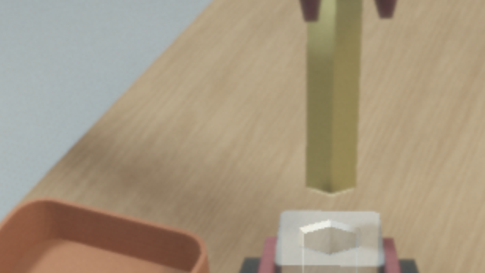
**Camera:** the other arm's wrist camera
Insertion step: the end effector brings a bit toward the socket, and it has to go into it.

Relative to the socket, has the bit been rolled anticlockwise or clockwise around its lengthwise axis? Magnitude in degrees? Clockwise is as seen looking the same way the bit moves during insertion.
Anticlockwise, 1 degree

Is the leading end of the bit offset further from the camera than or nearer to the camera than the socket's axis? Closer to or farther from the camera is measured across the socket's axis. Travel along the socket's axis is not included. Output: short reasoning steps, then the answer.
Tip at x=330, y=183, socket at x=329, y=236
Gap along the axis ≈ 8.0 mm
Pushed straight in, it lands at x=330, y=231
Its miss has a component of 5.0 px further from the camera
Scale that way ≈ 3.16 px/mm
Offset = 5.0 / 3.16 = 1.6 mm
So: Further

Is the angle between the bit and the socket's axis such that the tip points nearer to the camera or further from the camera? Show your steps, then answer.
Tip at x=330, y=183
20 mm back along its center line: x=333, y=56
If it were straight, that would be at x=332, y=52
The difference has a component of 3.7 px nearer to the camera
At about 2.01 px/mm, that's 3.7 / 2.01 = 1.8 mm
Its back end leans asin(1.8 / 20) = 5° that way, so its tip points further from the camera
So: Further

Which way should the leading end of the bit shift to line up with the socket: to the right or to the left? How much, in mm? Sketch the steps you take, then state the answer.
Tip at x=330, y=183, socket at x=329, y=236
Gap along the axis ≈ 8.0 mm
Pushed straight in, it lands at x=330, y=231
Its miss has a component of 0.2 px to the right
Scale that way ≈ 6.68 px/mm
Offset = 0.2 / 6.68 = 0.0 mm
So: 0.0 mm

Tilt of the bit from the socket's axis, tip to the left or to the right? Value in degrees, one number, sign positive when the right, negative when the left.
-1

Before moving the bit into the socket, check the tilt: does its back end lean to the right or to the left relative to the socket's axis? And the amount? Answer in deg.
Right, 1 degree
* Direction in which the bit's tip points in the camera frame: [-0.03, 0.90, 0.42]
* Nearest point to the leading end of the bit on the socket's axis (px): x=330, y=187
